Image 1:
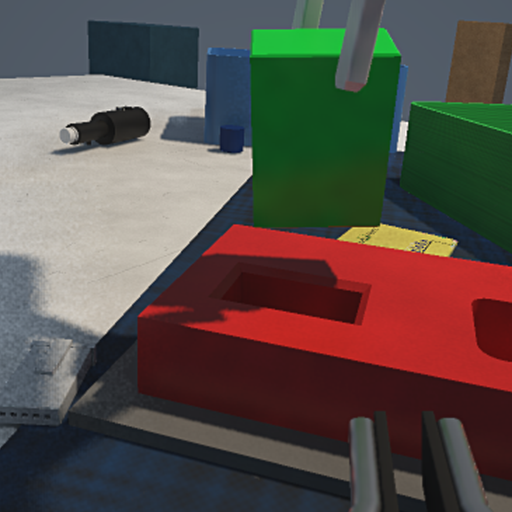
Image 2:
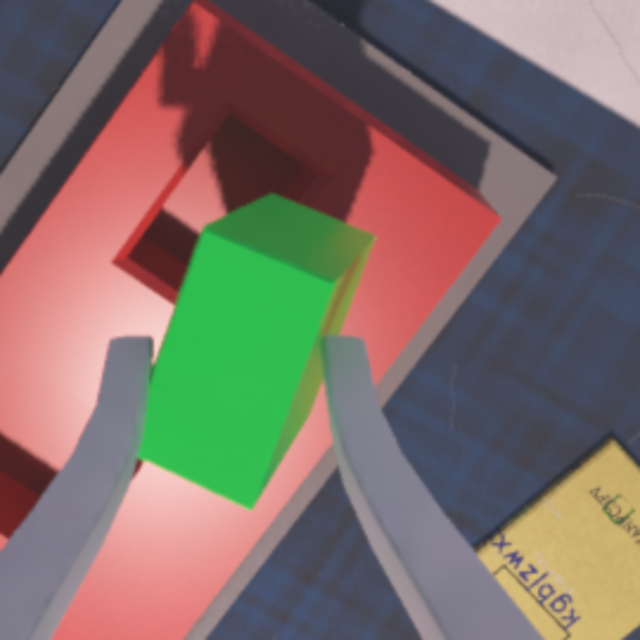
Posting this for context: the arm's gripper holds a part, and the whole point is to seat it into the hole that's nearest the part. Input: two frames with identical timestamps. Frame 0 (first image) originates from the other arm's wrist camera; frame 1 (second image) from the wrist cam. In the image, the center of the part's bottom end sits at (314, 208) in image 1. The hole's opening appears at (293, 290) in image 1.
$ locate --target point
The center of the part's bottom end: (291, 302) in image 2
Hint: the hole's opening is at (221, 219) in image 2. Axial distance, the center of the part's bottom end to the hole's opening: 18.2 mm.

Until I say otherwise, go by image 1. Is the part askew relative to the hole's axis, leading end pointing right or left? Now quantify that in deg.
2 deg right
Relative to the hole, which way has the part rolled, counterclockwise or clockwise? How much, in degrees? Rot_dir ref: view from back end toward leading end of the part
16 deg counterclockwise
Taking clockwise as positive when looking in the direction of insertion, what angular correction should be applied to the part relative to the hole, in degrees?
16°
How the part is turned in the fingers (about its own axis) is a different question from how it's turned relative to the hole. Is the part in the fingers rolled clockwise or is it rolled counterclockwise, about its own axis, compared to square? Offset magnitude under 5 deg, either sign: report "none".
clockwise
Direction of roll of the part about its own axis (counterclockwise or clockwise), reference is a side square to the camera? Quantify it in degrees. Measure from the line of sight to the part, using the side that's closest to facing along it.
6 deg counterclockwise
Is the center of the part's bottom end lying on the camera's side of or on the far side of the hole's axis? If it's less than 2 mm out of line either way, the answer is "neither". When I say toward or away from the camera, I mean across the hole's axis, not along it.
far side
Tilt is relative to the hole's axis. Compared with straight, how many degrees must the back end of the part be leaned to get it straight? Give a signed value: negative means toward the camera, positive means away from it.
+16°
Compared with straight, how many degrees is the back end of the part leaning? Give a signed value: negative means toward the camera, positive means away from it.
-16°
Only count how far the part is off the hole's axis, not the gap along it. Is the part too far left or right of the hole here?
right
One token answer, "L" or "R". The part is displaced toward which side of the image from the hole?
R
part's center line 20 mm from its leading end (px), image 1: (317, 143)
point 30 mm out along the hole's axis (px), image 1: (303, 179)
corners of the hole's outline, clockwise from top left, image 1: (242, 265), (363, 286), (354, 320), (218, 295)
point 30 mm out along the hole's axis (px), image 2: (219, 270)
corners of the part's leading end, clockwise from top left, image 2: (274, 197), (372, 236), (309, 409), (212, 366)
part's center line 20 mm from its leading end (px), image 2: (267, 326)
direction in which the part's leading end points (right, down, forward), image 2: [0.23, 0.03, 0.97]
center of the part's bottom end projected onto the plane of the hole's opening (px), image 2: (287, 268)
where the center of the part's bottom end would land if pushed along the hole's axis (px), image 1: (308, 268)
